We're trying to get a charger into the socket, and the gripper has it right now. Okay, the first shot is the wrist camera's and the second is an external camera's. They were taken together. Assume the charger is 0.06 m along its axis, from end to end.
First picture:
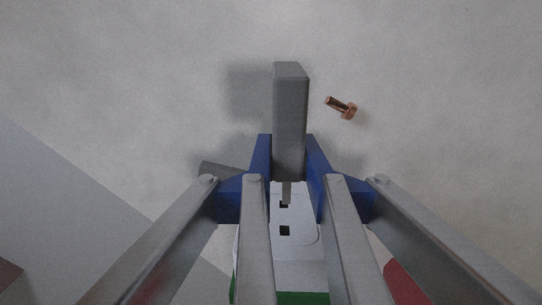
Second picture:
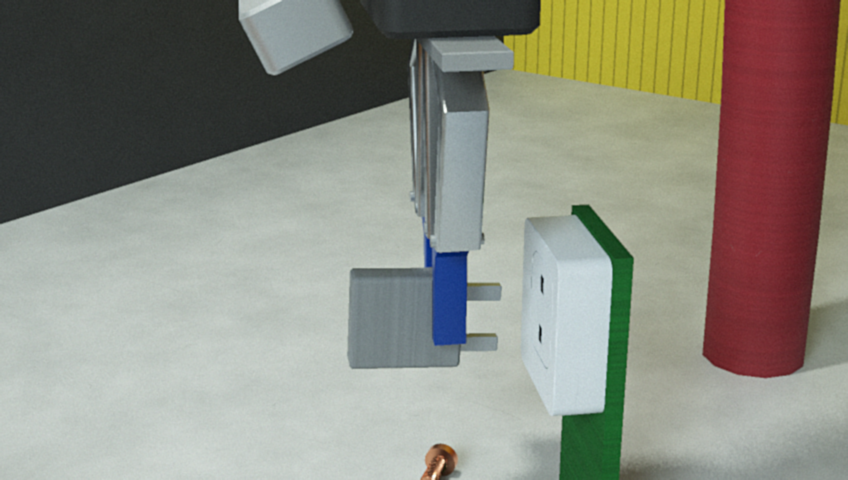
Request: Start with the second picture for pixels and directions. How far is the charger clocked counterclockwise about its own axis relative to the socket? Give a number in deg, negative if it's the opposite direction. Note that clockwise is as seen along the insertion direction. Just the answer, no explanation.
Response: 2

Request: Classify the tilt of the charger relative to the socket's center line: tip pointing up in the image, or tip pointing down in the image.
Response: down

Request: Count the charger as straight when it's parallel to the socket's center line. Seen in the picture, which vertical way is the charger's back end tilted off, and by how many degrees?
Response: Up, 3°

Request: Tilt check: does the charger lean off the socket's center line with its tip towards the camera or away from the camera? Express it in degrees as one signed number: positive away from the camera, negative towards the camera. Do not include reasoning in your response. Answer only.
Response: 1

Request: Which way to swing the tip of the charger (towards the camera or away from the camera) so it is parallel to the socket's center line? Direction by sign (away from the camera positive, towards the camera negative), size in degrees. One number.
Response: -1

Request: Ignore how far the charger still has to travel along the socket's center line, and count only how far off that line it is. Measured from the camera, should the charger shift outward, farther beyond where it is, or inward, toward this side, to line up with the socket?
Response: Inward
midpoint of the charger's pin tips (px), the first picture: (284, 187)
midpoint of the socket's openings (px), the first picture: (284, 216)
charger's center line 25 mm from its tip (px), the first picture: (286, 144)
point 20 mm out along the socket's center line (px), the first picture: (285, 185)
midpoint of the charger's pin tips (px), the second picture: (498, 316)
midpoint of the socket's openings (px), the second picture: (541, 309)
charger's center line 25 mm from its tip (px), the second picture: (437, 317)
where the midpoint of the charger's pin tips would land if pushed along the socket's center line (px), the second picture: (540, 314)
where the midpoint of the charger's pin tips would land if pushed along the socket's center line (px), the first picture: (284, 213)

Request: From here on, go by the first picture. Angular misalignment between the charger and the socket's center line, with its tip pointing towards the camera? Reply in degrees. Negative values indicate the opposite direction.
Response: -3

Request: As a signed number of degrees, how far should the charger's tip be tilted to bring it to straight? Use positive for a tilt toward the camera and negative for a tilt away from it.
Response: +3°
